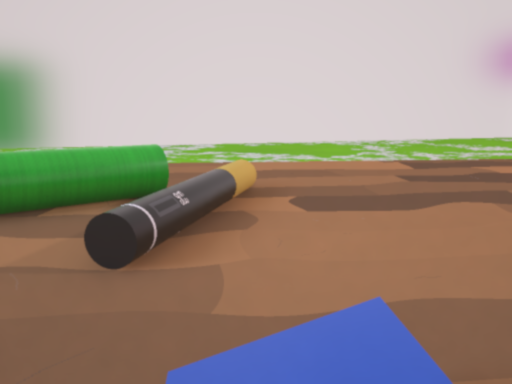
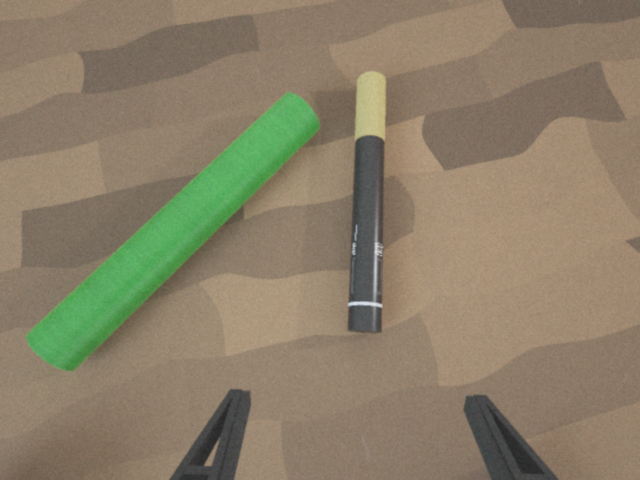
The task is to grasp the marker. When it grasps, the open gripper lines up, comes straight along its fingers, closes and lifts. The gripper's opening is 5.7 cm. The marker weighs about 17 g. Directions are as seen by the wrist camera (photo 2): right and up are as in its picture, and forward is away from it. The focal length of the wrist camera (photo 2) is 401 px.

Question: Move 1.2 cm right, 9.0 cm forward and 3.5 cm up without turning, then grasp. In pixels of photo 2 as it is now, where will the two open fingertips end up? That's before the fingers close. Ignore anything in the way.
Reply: (305, 254) and (421, 256)

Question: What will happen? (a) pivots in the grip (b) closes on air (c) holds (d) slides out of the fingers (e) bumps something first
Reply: c

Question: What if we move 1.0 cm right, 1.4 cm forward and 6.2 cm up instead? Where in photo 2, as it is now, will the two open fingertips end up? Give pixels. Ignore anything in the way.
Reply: (291, 173) and (480, 177)

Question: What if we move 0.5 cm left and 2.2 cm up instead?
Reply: (230, 315) and (443, 320)

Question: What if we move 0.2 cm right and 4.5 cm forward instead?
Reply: (276, 350) and (426, 354)

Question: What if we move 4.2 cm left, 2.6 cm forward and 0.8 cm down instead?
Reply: (139, 391) and (310, 395)

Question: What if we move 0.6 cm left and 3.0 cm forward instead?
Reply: (247, 363) and (414, 366)

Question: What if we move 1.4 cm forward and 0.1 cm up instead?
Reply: (258, 375) and (447, 379)

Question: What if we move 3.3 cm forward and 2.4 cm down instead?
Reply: (267, 428) and (429, 432)
